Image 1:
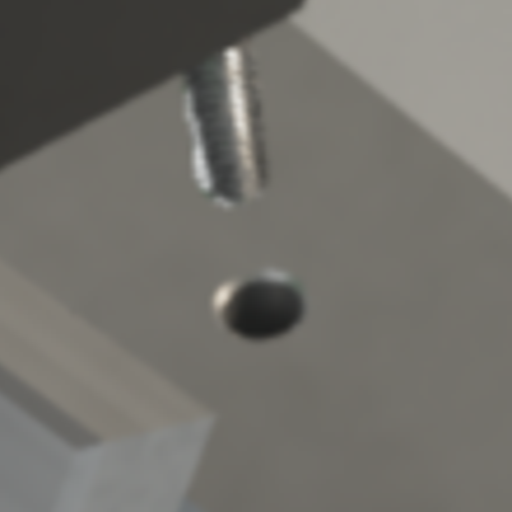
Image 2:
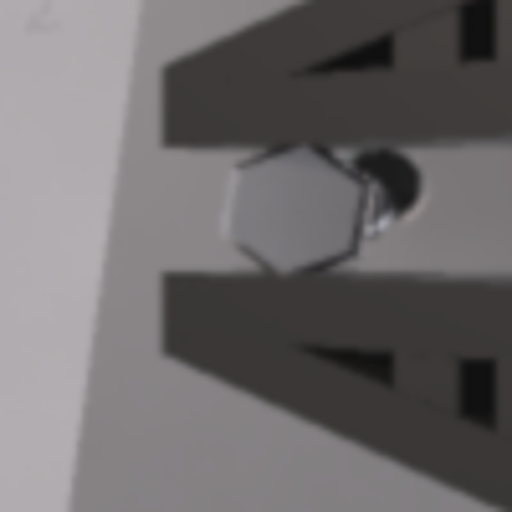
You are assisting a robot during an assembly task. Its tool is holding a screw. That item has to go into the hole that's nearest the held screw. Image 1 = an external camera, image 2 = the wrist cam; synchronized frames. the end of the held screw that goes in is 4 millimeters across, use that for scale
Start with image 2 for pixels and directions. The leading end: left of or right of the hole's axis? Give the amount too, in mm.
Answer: 0 mm
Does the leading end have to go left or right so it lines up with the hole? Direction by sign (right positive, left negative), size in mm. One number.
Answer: 0
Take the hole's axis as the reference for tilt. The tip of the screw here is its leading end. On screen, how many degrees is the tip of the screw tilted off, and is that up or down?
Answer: 6°, down
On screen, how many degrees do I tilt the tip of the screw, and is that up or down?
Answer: 6°, up
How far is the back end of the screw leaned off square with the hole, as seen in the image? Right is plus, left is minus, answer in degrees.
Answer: 3°
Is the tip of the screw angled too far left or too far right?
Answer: Too far left
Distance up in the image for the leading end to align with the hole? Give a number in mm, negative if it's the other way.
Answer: 1
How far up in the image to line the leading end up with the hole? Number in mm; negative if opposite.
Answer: 1
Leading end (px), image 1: x=233, y=179
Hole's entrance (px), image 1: x=262, y=305
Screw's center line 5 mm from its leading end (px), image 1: x=225, y=120
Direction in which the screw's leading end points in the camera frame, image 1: [0.00, 0.65, 0.76]
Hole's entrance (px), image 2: x=379, y=185
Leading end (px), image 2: x=355, y=210
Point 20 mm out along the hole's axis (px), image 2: x=320, y=217
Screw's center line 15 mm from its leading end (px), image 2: x=327, y=210
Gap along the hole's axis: 10 mm
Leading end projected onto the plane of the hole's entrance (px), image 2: x=382, y=195
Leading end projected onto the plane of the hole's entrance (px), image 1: x=252, y=301
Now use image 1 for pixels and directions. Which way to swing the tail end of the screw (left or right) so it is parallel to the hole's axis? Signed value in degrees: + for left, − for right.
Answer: 1
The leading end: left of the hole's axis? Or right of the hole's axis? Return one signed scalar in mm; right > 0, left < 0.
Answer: 0
